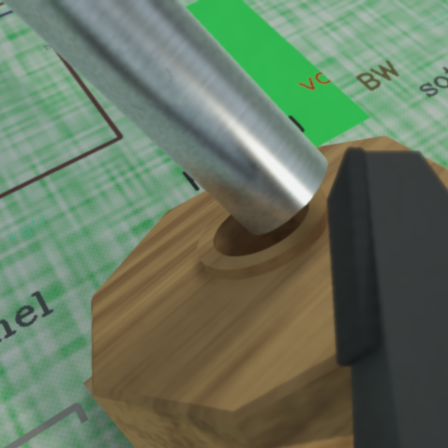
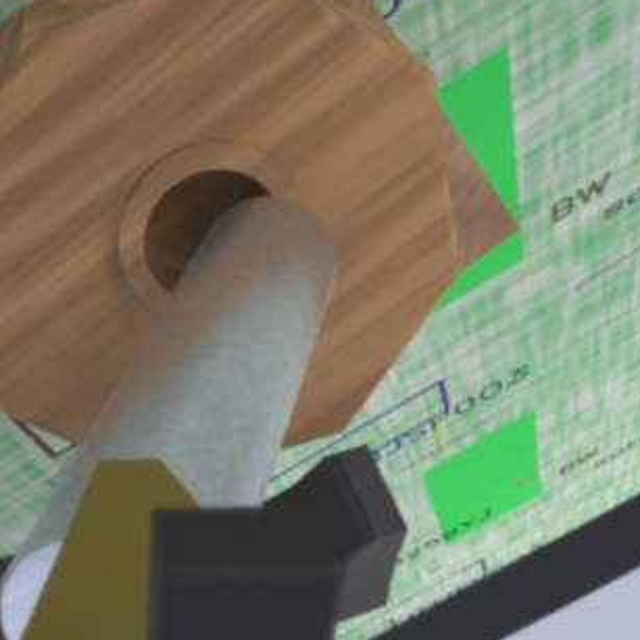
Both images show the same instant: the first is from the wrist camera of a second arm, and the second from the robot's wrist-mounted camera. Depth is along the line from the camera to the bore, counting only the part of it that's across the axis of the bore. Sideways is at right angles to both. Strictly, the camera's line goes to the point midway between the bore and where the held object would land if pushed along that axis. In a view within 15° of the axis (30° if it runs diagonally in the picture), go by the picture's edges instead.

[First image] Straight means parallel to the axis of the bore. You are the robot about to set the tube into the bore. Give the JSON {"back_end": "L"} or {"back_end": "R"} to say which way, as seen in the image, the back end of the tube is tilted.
{"back_end": "L"}
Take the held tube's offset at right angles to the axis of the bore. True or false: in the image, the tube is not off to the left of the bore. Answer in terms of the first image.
True
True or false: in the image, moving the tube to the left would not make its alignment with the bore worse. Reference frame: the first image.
True
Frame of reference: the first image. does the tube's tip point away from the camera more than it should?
no
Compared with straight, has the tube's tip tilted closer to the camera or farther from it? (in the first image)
Closer to the camera.
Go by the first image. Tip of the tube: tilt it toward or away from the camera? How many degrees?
Away, 5°
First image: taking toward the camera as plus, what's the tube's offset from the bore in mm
+4 mm
